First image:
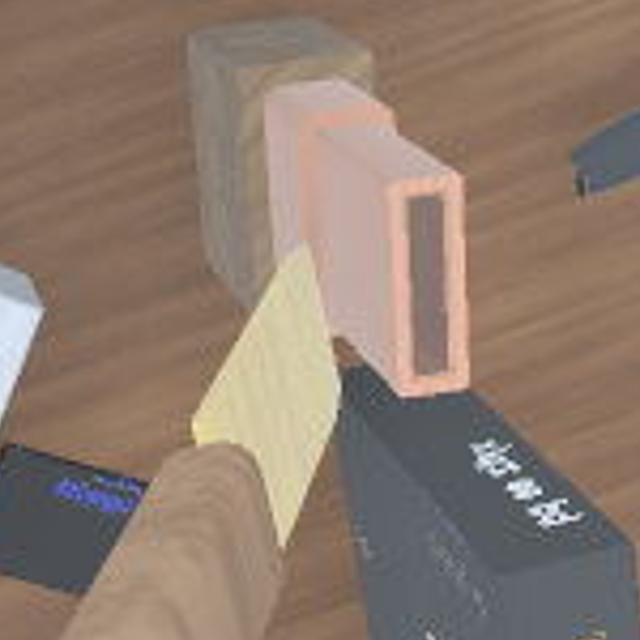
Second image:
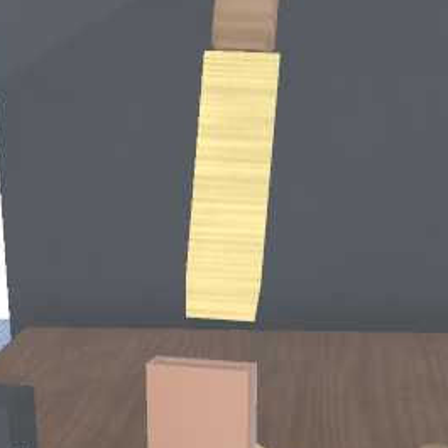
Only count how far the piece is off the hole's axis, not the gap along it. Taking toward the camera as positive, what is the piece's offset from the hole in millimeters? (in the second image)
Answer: -13.2 mm
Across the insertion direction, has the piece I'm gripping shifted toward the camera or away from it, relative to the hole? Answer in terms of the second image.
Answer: It has shifted away from the camera.
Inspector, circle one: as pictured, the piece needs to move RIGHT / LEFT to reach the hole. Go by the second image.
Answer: Left
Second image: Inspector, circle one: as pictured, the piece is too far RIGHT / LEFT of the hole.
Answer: Right
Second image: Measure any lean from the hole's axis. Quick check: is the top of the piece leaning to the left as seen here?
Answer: No.
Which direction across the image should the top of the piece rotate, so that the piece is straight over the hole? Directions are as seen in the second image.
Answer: Left
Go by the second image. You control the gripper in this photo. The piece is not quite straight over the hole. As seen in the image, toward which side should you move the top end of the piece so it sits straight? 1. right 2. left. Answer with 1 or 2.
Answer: 2
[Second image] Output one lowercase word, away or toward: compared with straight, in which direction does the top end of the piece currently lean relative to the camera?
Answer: away
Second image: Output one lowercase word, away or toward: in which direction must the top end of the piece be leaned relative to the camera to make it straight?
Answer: toward
